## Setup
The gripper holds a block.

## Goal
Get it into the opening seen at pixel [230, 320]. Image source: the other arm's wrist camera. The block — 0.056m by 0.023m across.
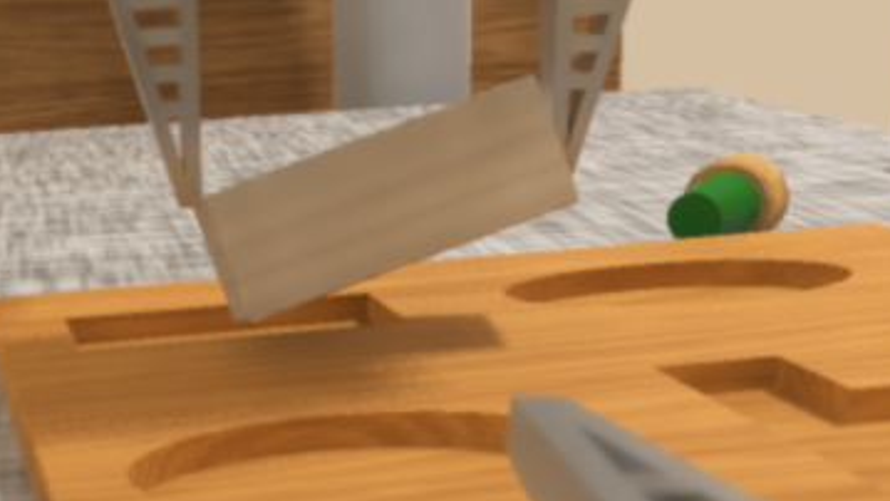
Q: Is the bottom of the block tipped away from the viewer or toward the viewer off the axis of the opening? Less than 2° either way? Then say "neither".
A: toward
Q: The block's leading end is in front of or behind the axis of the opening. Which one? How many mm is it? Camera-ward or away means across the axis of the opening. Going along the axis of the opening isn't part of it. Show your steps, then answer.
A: Bottom at (400, 265), opening at (230, 320)
Gap along the axis ≈ 12.2 mm
Pushed straight in, it lands at (400, 336)
Its miss has a component of 20.3 px toward the viewer
Scale that way ≈ 1.35 px/mm
Offset = 20.3 / 1.35 = 15.0 mm
Answer: 15.0 mm in front
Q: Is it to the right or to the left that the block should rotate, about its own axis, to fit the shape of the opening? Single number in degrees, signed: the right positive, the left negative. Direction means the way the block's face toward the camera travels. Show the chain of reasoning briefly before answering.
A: Across its bottom, its midline runs from (245, 322) to (555, 208)
Matched to the opening, that would run from (247, 322) to (552, 208)
So it's rolled about 3° to the left
Answer: 3
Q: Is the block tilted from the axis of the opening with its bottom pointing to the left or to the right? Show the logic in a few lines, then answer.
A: Bottom at (400, 265)
20 mm back along its center line: (359, 153)
If it were straight, that would be at (399, 146)
The difference has a component of 39.4 px to the left
At about 6.18 px/mm, that's 39.4 / 6.18 = 6.4 mm
Its back end leans asin(6.4 / 20) = 19° that way, so its bottom points to the right
Answer: right
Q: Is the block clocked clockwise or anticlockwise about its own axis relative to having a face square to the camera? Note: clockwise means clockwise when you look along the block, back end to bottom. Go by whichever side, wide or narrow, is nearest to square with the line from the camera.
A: anticlockwise
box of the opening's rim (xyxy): [63, 292, 409, 350]
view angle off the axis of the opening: 77°
